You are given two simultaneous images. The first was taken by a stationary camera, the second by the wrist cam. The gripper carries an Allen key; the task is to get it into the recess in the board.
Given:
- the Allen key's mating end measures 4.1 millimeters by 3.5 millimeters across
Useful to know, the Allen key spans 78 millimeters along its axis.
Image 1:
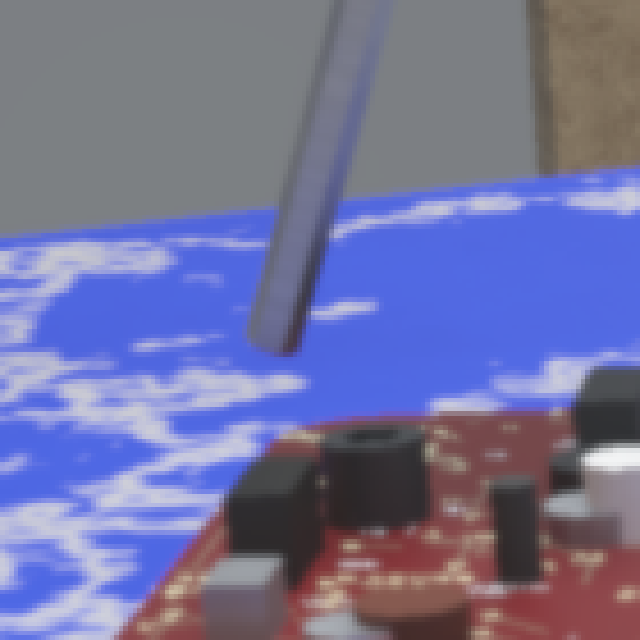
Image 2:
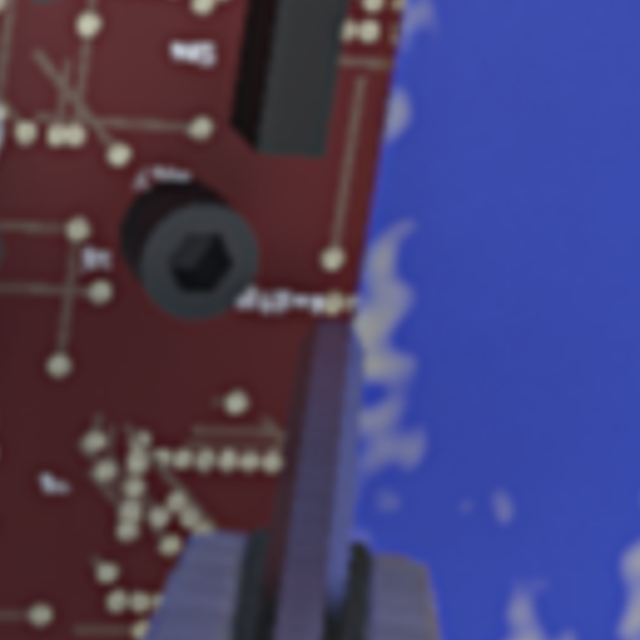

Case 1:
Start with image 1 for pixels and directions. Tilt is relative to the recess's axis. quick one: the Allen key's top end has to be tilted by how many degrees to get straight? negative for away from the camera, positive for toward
-4°
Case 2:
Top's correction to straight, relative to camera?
4° away from the camera.
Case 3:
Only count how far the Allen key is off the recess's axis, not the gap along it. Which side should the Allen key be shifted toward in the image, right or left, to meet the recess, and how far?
Right, 6.4 mm
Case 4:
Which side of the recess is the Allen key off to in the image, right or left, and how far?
Left, 6.4 mm
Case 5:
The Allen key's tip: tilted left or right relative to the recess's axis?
Left
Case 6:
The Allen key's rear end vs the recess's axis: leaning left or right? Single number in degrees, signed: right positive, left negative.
19
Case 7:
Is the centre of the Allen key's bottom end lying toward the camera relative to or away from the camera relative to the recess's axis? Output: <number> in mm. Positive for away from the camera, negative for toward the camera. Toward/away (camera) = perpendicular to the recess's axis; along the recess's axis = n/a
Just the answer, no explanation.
4.4
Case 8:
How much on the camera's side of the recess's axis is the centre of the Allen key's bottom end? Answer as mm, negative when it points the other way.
-4.4
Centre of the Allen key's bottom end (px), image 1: (270, 347)
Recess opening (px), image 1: (372, 435)
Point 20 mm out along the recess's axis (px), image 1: (347, 146)
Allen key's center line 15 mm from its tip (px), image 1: (325, 142)
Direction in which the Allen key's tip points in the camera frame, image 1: [-0.25, 0.94, 0.24]
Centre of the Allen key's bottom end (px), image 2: (332, 346)
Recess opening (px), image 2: (200, 262)
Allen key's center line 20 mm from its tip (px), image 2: (319, 457)
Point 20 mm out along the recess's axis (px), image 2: (296, 376)
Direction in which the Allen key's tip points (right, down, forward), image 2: [0.03, -0.26, 0.97]
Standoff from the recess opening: 5.7 mm
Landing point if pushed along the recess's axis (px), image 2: (304, 315)
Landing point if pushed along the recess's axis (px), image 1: (277, 428)
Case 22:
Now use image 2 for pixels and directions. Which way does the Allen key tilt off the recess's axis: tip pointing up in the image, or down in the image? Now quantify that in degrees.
3° down
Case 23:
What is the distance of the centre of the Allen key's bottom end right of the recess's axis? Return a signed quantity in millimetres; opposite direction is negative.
6.6
